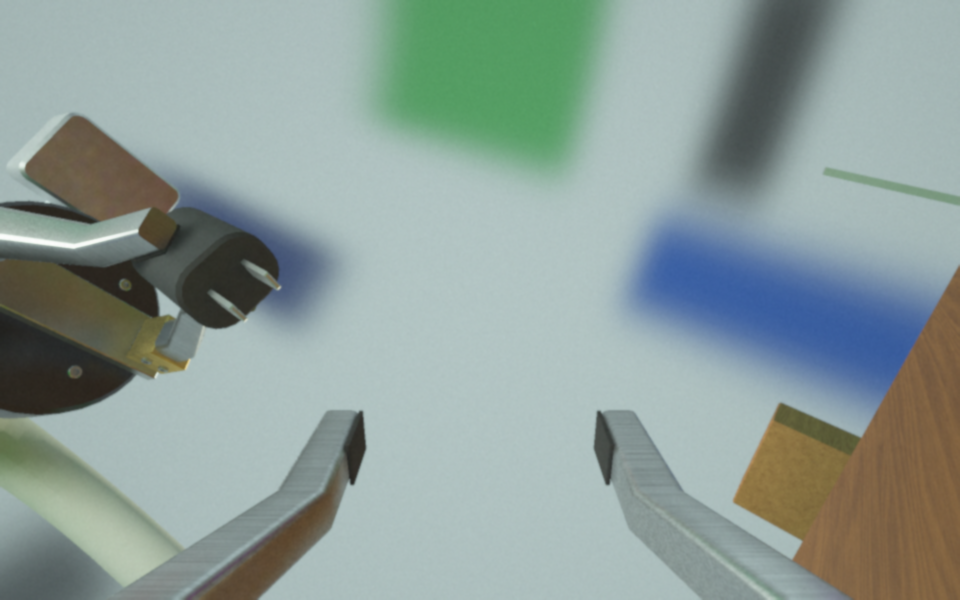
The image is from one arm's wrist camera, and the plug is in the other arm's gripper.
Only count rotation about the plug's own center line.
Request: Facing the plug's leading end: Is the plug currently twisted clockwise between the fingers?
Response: Yes

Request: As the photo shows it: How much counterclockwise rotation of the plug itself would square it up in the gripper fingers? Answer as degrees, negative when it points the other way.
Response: 7.7

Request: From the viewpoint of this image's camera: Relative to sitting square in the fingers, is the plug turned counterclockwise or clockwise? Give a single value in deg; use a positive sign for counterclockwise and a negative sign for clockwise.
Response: -7.7
